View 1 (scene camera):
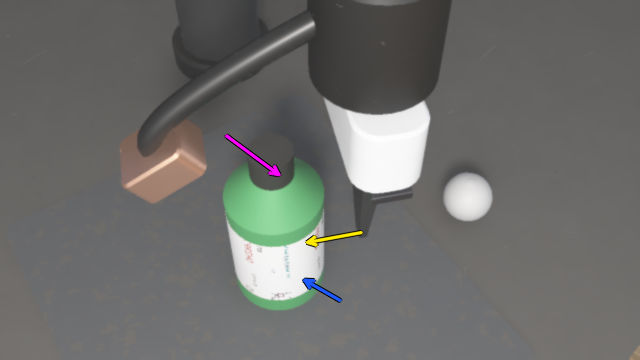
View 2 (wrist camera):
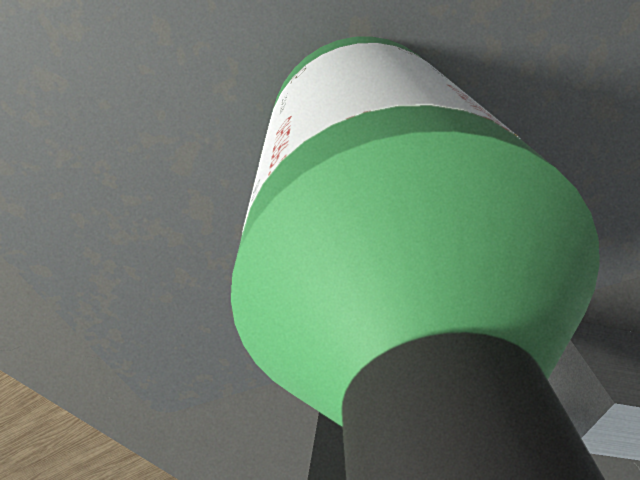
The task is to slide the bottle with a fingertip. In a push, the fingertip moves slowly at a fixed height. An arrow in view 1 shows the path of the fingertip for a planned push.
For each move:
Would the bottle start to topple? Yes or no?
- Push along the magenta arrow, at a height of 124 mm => Yes
